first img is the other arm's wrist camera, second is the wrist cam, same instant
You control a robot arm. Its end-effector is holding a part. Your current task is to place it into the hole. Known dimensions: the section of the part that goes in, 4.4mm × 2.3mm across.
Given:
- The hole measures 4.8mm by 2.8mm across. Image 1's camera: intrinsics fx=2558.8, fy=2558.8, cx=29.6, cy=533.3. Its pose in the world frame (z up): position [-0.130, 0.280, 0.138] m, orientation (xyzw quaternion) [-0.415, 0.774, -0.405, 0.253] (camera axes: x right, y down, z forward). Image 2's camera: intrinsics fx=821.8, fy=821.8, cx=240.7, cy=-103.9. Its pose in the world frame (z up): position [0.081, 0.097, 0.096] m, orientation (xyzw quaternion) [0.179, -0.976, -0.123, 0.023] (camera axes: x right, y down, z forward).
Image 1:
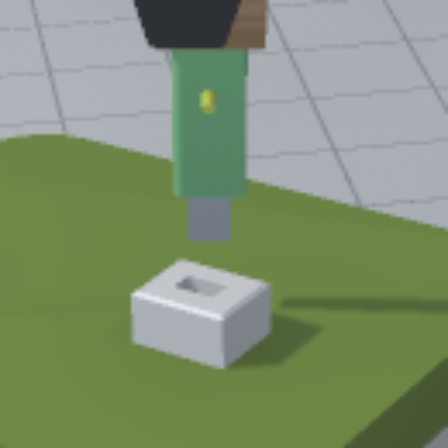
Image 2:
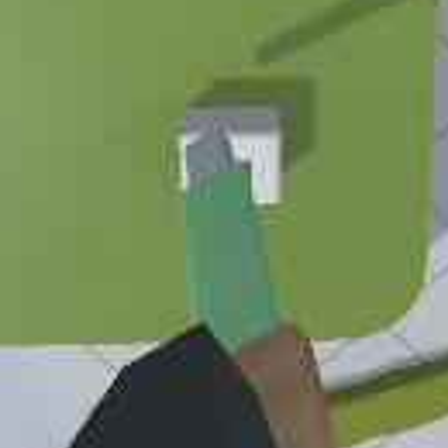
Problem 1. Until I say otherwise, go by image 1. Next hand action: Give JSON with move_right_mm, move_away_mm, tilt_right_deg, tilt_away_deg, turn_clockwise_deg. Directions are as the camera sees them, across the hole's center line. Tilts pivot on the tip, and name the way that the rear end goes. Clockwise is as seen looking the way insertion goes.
{"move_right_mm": -1.1, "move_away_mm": -5.9, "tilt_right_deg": -1, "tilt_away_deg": 15, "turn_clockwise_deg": 31}

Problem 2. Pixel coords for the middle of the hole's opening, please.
(200, 286)

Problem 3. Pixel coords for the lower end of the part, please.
(210, 234)

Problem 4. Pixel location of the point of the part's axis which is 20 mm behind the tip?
(209, 80)

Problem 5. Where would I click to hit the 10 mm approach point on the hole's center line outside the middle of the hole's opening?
(198, 198)

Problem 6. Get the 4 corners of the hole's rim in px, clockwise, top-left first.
(173, 286), (188, 275), (227, 286), (213, 297)

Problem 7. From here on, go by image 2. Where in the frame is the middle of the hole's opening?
(230, 171)

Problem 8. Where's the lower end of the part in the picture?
(207, 141)

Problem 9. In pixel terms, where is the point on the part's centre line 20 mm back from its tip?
(234, 306)

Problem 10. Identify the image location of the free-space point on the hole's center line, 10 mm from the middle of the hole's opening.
(229, 228)

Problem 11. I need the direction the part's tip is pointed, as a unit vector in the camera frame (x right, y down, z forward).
[-0.15, -0.43, 0.89]

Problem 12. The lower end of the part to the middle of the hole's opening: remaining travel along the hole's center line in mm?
3.0 mm

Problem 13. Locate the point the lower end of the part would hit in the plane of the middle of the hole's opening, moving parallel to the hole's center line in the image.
(208, 127)

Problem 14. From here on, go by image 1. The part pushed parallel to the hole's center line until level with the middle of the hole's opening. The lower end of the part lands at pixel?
(210, 260)

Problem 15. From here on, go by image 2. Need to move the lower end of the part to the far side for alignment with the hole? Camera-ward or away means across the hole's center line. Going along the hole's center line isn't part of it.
yes

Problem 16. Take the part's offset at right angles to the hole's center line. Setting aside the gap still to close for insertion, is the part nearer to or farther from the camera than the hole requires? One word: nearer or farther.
nearer
